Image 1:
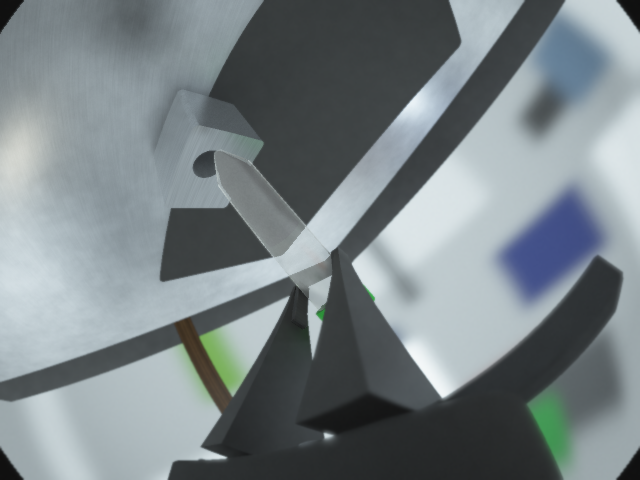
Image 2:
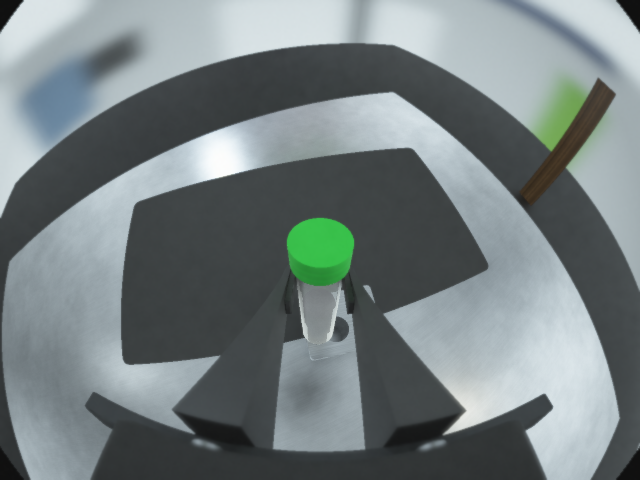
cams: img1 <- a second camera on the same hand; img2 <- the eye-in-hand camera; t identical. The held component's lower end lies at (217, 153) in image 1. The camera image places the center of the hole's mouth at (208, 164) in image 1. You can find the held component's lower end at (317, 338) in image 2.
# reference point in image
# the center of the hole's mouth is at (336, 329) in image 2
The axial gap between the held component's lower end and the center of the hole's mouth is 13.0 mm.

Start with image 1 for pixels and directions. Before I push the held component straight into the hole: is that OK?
No. Tilt the held component's tail end 8° left and 10° toward the camera, pivoting on its leading end. Shift the held component 7.5 mm left and 15.9 mm away from the camera. Then slide it straight in.
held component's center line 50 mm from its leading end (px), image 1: (272, 221)
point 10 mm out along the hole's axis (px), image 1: (213, 174)
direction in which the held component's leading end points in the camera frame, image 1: [-0.65, -0.75, 0.12]
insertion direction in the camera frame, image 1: [-0.55, -0.77, 0.32]
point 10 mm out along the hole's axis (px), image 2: (337, 327)
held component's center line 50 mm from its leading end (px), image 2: (318, 309)
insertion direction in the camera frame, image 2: [-0.04, 0.50, 0.86]
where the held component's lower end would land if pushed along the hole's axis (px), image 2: (317, 340)
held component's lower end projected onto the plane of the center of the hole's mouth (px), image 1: (211, 140)
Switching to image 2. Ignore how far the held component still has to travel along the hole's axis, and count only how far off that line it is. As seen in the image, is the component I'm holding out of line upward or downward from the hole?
downward
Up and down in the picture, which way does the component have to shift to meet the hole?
Up
